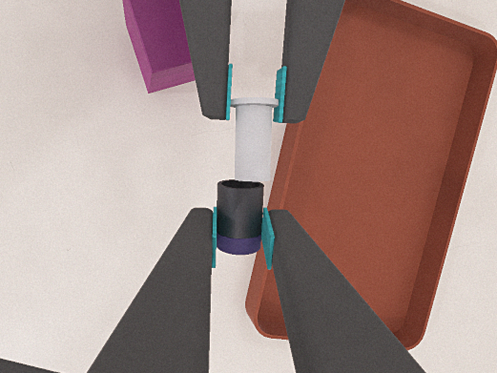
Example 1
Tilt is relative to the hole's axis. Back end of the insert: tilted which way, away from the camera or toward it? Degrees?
Away from the camera, 6°
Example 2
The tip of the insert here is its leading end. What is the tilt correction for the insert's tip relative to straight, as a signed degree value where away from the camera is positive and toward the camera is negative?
+6°
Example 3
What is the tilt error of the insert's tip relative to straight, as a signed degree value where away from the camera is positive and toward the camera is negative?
-6°
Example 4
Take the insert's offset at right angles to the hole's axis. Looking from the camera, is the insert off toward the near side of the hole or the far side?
Far side
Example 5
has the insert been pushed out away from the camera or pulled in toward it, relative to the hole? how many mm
pushed out away from the camera, 4.5 mm
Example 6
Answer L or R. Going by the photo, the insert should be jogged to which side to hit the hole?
L
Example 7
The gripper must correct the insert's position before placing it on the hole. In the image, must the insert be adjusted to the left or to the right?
To the left
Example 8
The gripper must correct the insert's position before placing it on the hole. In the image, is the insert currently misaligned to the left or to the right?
To the right
